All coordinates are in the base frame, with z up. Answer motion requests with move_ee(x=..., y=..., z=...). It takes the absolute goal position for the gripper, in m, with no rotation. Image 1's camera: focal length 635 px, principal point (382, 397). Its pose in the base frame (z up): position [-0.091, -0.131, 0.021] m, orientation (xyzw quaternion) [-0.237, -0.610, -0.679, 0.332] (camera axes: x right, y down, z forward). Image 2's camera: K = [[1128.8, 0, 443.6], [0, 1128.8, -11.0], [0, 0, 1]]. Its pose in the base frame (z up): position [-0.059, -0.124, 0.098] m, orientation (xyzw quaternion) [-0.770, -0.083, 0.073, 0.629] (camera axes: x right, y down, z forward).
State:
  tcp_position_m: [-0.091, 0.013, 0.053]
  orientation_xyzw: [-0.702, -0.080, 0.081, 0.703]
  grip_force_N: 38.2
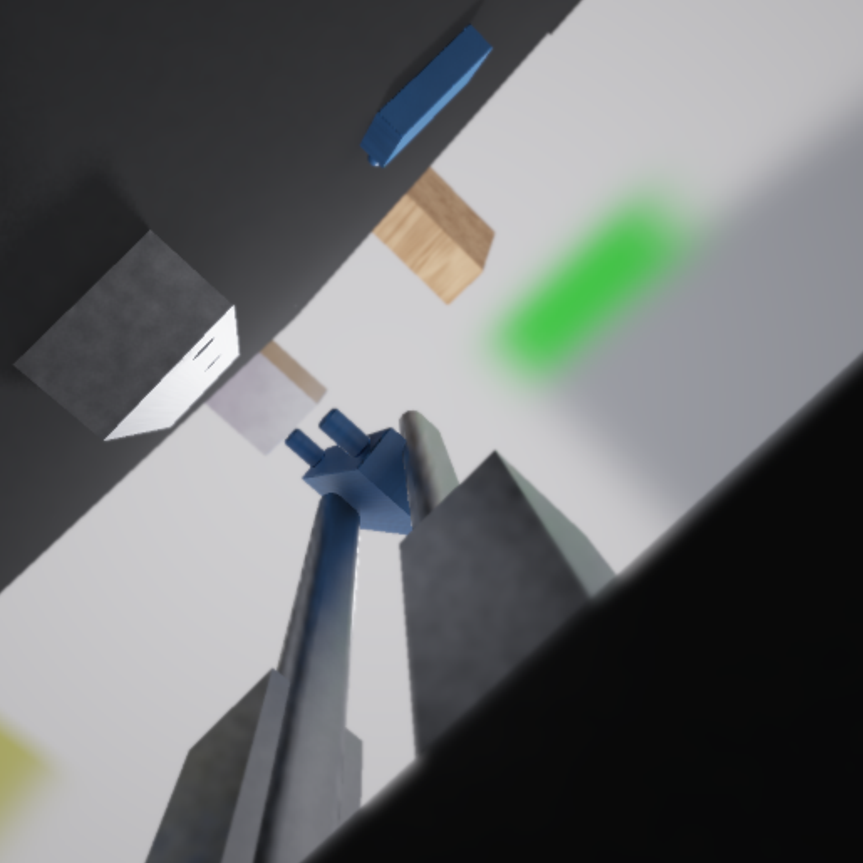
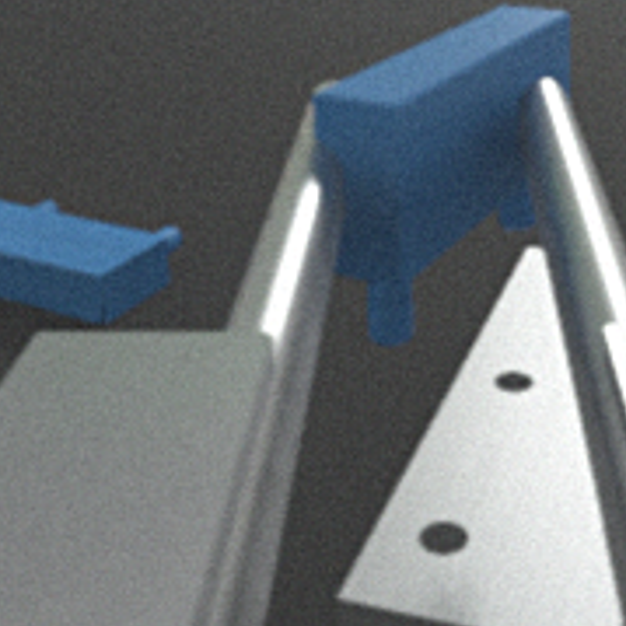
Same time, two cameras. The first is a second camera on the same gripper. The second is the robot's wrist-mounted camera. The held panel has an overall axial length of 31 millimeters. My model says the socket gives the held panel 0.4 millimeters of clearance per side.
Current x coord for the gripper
-0.091
